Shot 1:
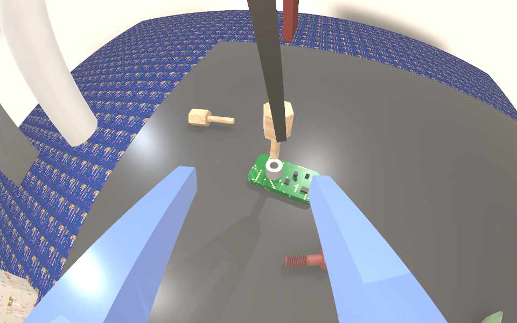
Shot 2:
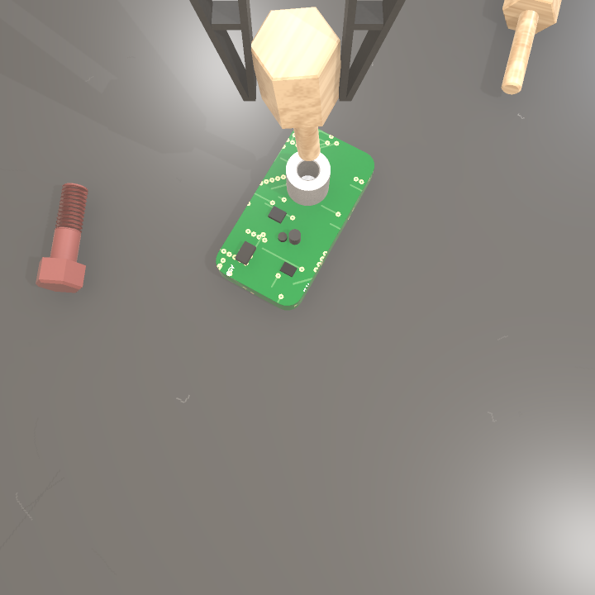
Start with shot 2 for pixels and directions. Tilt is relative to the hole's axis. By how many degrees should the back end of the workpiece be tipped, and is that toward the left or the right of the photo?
4°, toward the right.
